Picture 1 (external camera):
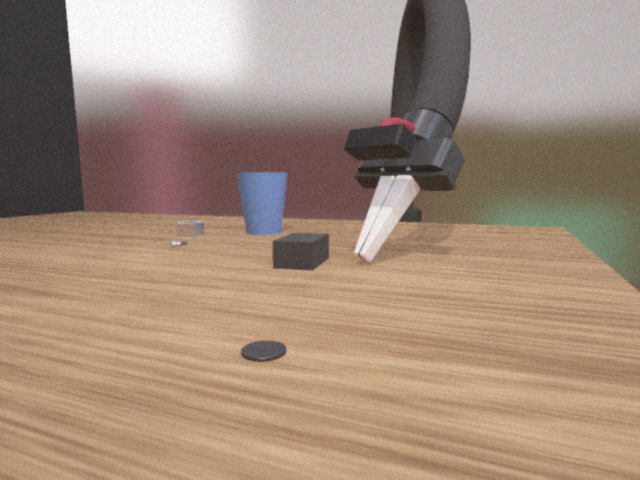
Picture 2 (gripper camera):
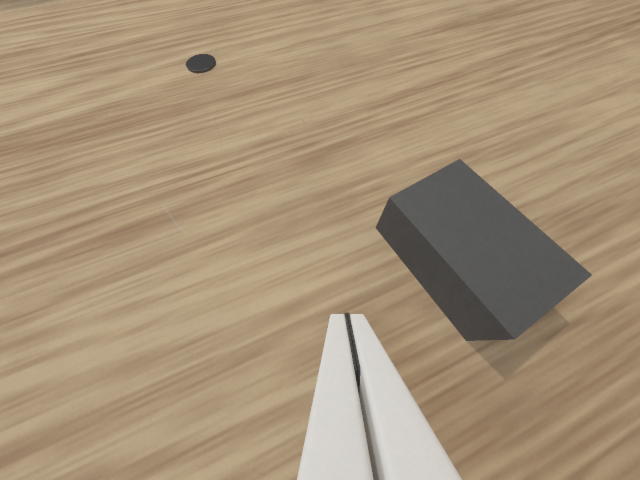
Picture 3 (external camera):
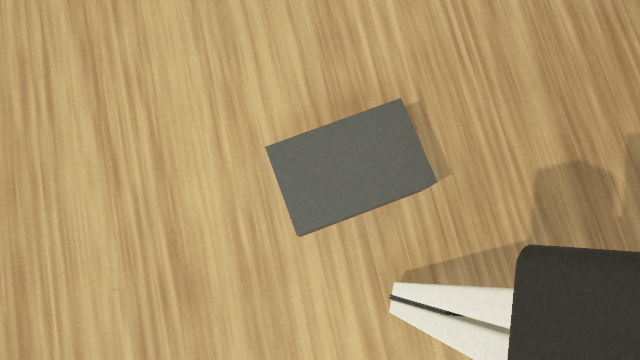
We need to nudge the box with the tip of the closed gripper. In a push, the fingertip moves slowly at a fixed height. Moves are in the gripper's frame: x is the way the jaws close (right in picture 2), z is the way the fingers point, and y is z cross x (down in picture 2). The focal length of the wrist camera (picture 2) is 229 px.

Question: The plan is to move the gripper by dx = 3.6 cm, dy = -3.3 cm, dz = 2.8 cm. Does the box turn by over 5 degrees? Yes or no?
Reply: Yes
